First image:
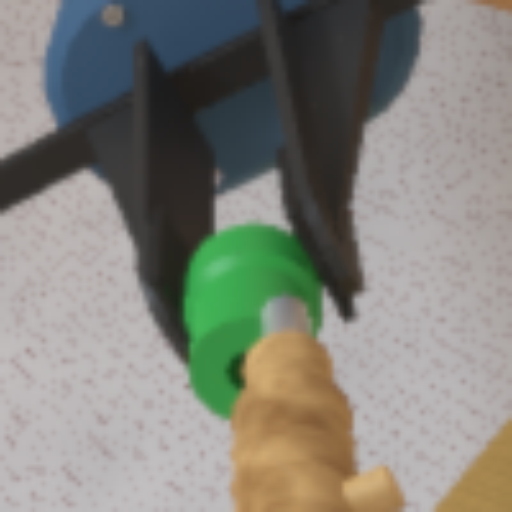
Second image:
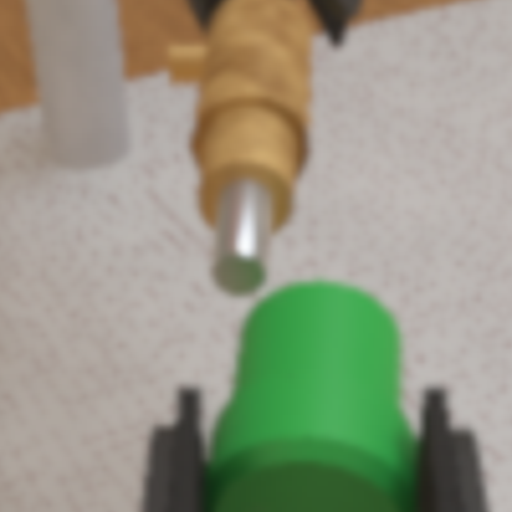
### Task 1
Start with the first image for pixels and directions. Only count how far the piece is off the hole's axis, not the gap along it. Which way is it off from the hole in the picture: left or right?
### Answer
Right

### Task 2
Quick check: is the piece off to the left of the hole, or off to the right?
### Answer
It's off to the right.

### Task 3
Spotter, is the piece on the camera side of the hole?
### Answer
Yes

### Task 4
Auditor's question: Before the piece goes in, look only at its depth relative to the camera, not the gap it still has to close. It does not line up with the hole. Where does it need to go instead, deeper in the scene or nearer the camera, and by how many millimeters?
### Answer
Deeper in the scene, 10.6 mm

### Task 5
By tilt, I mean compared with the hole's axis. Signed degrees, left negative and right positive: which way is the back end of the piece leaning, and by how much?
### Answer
+2°
